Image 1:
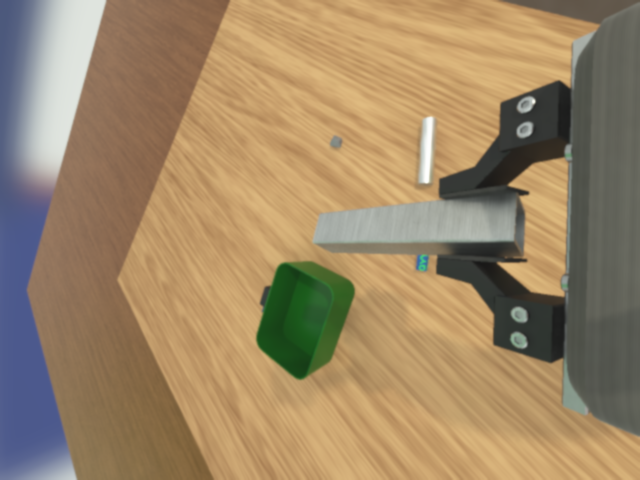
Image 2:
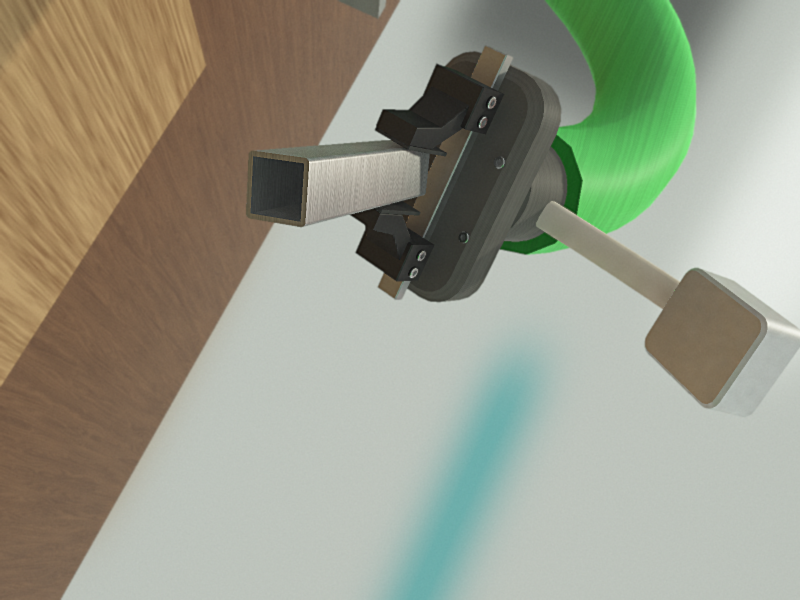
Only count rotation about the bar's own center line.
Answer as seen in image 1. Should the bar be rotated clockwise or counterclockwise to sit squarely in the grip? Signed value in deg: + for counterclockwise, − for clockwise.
19

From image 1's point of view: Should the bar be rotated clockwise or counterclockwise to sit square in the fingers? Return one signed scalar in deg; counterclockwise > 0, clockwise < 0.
19
